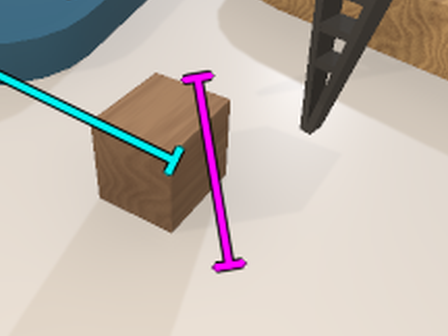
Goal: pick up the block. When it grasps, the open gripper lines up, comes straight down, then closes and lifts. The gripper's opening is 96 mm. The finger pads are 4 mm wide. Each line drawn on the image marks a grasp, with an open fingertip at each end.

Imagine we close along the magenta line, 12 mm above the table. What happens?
A finger catches its edge, and pushes it aside.
